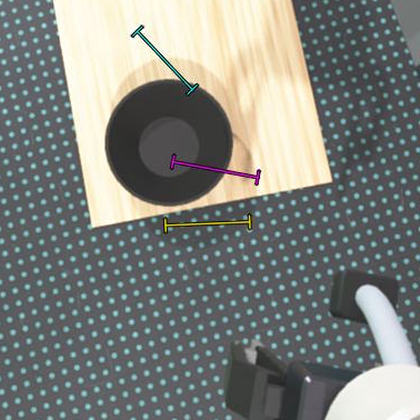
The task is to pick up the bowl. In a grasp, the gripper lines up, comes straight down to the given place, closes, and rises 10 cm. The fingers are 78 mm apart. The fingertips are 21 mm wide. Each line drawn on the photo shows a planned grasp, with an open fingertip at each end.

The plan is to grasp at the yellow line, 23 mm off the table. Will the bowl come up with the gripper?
No.
